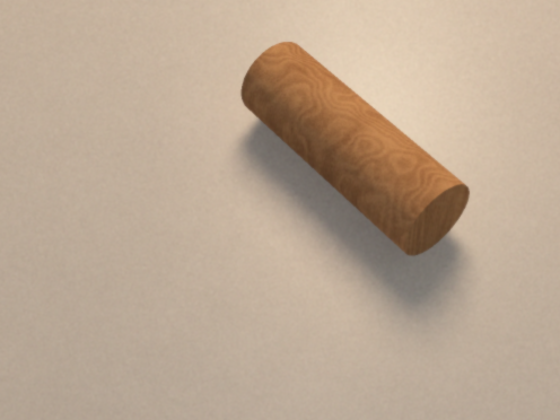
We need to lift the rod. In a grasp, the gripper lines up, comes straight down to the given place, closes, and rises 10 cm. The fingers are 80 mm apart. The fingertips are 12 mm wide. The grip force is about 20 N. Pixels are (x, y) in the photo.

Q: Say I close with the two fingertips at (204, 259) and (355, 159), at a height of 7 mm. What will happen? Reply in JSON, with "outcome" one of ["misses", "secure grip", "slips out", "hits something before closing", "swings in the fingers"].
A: {"outcome": "hits something before closing"}
